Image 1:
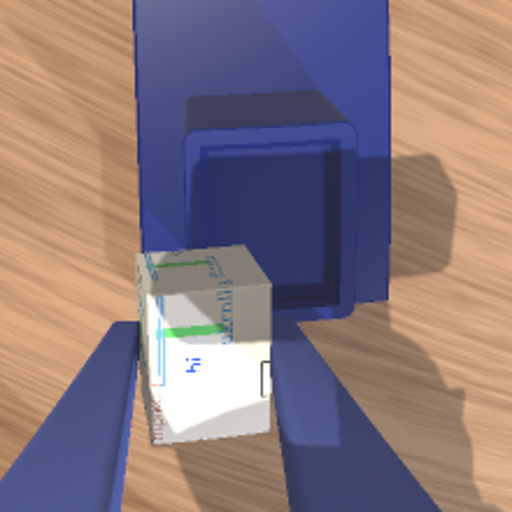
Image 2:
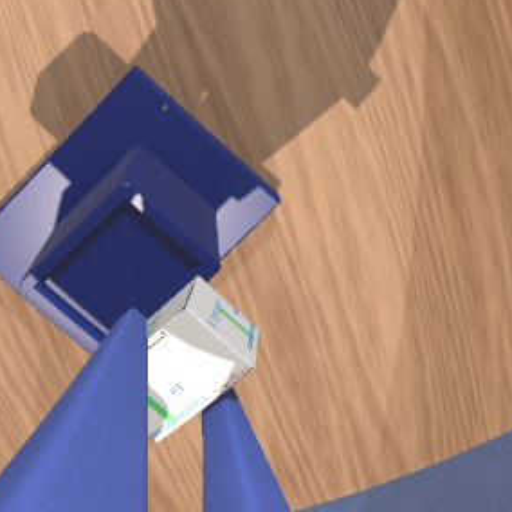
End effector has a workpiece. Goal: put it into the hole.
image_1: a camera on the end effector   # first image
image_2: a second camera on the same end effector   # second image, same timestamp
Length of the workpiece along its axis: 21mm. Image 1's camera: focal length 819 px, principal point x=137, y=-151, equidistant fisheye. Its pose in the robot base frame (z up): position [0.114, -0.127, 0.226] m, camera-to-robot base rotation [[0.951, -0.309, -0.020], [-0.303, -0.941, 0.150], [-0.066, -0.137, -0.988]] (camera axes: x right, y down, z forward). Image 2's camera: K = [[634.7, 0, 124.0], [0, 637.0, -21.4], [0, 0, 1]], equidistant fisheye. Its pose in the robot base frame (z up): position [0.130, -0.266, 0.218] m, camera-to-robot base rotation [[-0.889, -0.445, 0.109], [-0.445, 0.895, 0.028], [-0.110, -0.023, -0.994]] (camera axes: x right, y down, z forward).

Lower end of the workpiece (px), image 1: x=191, y=319
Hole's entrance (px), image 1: x=272, y=229
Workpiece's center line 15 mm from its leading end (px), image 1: x=205, y=353
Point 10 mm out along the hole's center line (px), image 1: x=276, y=244
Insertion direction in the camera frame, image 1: [0.07, 0.14, 0.99]
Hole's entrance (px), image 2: x=117, y=279
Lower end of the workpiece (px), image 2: x=184, y=340
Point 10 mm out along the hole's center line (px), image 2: x=112, y=295
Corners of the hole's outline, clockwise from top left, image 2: x=40, y=287, x=125, y=205, x=198, y=267, x=109, y=345
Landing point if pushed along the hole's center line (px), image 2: x=187, y=295
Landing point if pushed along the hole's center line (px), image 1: x=192, y=273

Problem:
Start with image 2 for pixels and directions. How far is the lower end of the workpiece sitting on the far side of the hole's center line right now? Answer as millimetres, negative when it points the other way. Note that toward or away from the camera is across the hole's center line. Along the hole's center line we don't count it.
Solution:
2.0

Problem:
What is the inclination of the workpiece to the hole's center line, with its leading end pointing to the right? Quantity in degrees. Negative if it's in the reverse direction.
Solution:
8

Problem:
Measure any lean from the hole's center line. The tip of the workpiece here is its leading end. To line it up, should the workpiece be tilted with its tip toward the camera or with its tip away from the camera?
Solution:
Tilt it 5° with its tip toward the camera.

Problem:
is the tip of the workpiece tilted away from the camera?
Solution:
yes

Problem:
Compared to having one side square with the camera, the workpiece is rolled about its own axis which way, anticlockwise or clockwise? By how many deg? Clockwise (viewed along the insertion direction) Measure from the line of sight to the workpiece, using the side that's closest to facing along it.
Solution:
28° clockwise
